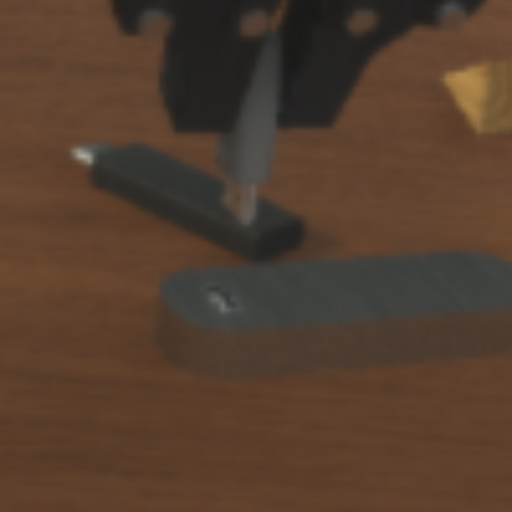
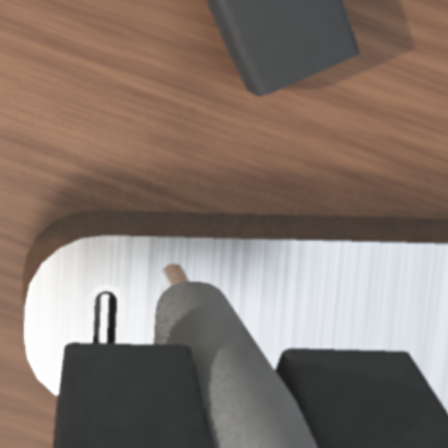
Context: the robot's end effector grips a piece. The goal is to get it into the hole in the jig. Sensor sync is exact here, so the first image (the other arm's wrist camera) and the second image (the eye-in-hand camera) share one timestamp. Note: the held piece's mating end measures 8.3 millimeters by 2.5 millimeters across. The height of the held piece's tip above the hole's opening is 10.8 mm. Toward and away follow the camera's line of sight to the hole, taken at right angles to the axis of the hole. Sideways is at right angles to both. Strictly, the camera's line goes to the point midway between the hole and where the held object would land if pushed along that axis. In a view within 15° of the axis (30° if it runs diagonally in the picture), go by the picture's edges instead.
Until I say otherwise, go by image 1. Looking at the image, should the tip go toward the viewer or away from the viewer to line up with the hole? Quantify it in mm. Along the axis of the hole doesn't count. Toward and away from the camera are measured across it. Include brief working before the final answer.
Image 1: tip at (237, 211), hole at (221, 298)
Image 2: tip at (171, 301), hole at (104, 324)
Let g be the gap along the axis, d the offset away from image 1's camera, and s the offset to the right in image 1
s ≈ 1.0 mm
In image 1 it looks 14.0 mm out along the axis: 0.9 g + 0.44 d = 14.0
In image 2 it looks -0.4 mm out along the axis: 0.48 g - 0.65 d + 0.59 s = -0.4
Solving: g = 10.9 mm, d = 9.6 mm
So: Toward, 9.6 mm
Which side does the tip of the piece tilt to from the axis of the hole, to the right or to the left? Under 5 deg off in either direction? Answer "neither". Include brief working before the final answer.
Tip at (237, 211)
20 mm back along its center line: (250, 94)
If it were straight, that would be at (250, 94)
The difference has a component of 0.0 px to the left
At about 6.47 px/mm, that's 0.0 / 6.47 = 0.0 mm
Its rear end leans asin(0.0 / 20) = 0° that way
So: neither
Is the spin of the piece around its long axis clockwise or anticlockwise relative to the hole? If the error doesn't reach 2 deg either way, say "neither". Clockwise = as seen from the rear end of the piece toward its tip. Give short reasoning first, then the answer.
Across its tip, its midline runs from (230, 212) to (245, 211)
Matched to the hole, that would run from (230, 212) to (245, 211)
So it's rolled about 0°
So: neither
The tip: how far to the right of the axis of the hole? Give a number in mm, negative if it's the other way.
1.0
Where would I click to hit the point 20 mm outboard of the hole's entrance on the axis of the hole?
(234, 181)
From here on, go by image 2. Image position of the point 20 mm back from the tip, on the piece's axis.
(232, 420)
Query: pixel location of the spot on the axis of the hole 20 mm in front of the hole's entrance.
(137, 430)
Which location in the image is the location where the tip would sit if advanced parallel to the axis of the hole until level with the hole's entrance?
(149, 257)
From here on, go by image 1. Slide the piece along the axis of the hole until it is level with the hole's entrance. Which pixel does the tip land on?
(230, 273)
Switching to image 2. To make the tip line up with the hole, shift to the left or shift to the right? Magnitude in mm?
Left, 7.7 mm
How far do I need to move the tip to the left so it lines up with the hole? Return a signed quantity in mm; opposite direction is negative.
7.7
